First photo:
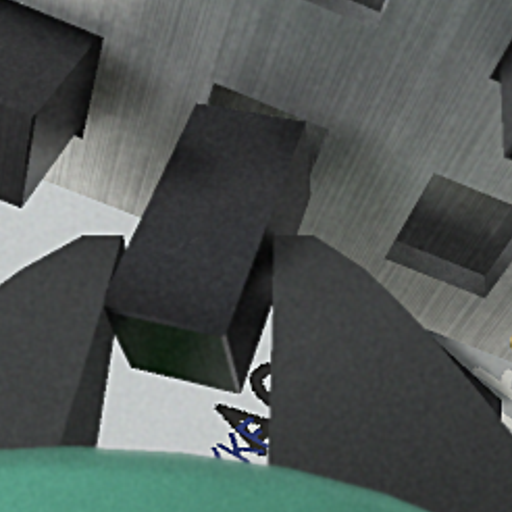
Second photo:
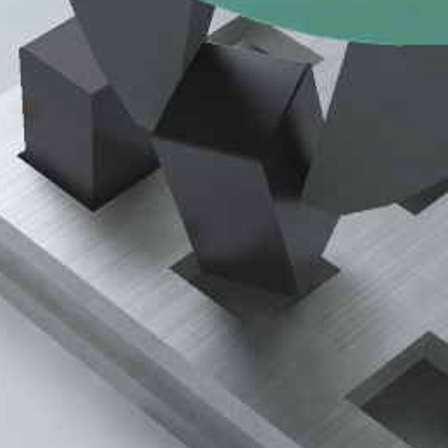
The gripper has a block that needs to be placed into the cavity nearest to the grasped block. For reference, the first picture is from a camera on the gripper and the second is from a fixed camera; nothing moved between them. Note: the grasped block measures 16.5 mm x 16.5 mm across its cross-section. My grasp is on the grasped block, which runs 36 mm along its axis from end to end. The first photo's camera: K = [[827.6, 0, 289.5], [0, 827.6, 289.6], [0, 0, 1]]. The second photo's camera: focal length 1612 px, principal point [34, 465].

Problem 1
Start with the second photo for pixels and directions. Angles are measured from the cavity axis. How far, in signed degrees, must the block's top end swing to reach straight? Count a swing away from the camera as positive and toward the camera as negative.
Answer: +14°

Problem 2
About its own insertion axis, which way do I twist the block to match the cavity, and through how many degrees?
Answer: Clockwise, through 19 degrees.

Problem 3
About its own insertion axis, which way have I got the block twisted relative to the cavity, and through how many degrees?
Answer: Counterclockwise, through 19 degrees.

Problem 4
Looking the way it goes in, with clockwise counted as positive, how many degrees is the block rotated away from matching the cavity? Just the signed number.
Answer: -19

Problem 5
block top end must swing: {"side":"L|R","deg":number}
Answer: {"side":"R","deg":12}

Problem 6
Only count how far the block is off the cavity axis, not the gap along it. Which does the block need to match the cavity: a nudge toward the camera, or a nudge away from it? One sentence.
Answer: It needs a nudge toward the camera.

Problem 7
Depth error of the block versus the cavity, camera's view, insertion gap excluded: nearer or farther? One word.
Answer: farther

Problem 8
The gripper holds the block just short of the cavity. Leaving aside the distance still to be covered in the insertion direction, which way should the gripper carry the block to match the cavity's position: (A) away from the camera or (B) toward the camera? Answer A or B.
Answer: B

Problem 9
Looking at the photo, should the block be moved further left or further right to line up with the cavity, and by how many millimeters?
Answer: Further left, 2.3 mm
